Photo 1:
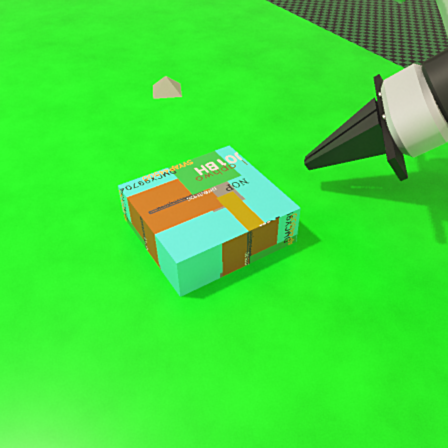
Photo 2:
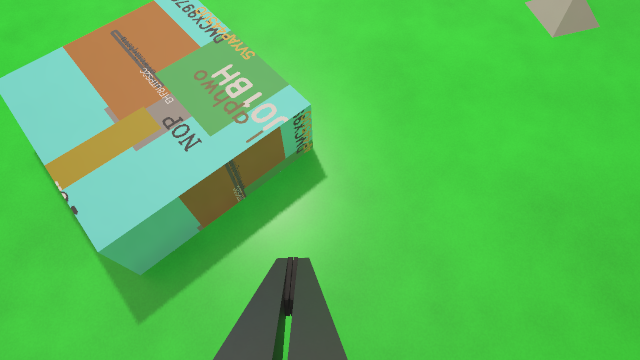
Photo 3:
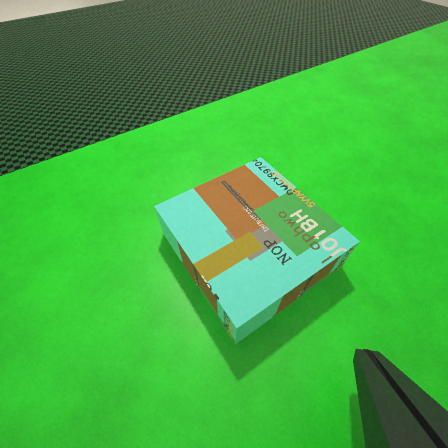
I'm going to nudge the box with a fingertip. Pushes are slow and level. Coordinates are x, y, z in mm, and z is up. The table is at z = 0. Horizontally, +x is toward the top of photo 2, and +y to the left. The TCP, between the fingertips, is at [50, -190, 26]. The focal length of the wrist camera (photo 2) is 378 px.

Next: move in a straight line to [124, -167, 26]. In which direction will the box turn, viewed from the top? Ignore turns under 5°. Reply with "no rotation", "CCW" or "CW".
CCW

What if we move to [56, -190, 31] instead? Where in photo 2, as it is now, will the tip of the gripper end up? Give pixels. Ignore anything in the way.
[293, 245]

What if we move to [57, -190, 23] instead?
[294, 248]

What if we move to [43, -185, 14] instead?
[280, 290]

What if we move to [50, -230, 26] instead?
[404, 264]
